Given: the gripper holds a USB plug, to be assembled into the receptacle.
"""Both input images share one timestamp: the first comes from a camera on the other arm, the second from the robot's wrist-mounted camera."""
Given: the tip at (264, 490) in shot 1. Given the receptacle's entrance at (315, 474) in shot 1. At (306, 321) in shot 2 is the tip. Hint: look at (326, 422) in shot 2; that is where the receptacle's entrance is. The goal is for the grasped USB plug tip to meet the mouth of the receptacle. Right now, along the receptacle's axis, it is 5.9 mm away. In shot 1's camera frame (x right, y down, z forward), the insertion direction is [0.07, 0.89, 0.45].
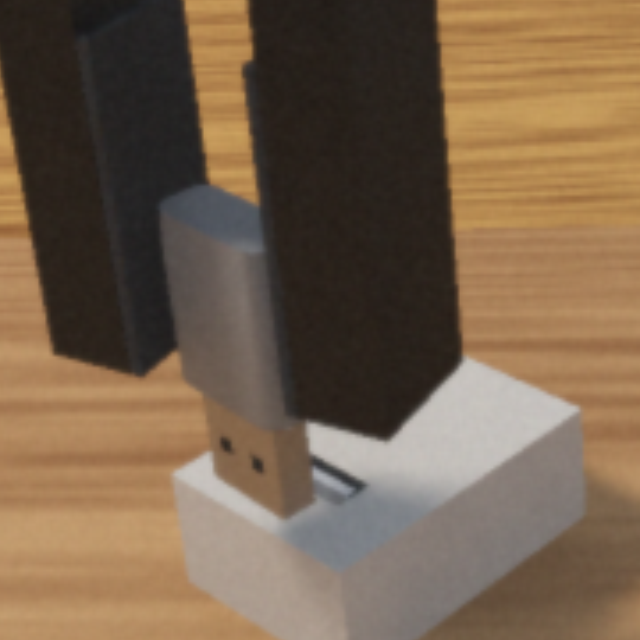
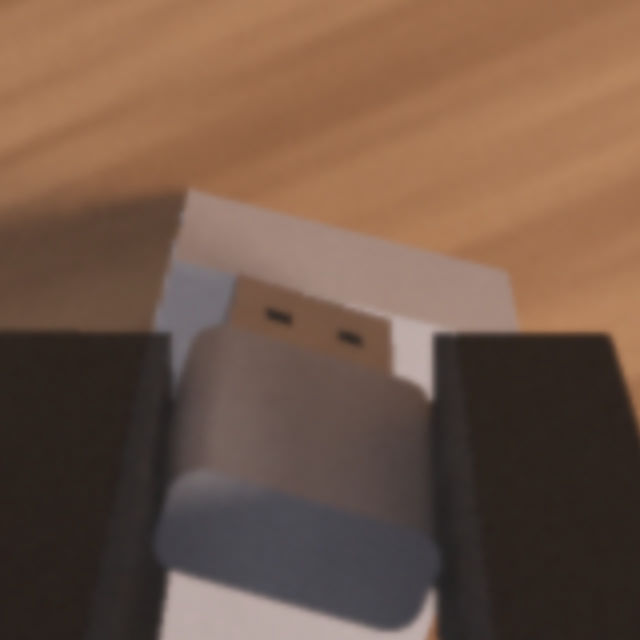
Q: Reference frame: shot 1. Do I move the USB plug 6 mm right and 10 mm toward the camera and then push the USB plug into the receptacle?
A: No. That move goes the wrong way. Roll the USB plug 2.6 degrees counterclockwise, as seen from its tail end. Shift the USB plug 6 mm right and 10 mm away from the camera. Then push it straight in.
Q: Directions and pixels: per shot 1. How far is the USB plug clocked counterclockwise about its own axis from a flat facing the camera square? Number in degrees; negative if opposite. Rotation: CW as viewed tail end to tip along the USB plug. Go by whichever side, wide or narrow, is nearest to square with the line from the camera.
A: 34.1
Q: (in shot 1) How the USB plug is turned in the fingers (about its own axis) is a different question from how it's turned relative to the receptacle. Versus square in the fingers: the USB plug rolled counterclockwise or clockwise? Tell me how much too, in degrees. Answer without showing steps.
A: Clockwise, 17.9 degrees
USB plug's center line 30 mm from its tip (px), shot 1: (231, 240)
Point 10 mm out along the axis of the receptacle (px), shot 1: (306, 399)
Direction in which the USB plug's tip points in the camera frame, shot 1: [0.07, 0.89, 0.45]
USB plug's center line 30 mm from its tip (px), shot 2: (298, 530)
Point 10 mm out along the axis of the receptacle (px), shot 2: (325, 484)
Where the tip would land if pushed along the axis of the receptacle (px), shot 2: (307, 289)
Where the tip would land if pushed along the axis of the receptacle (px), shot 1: (271, 535)
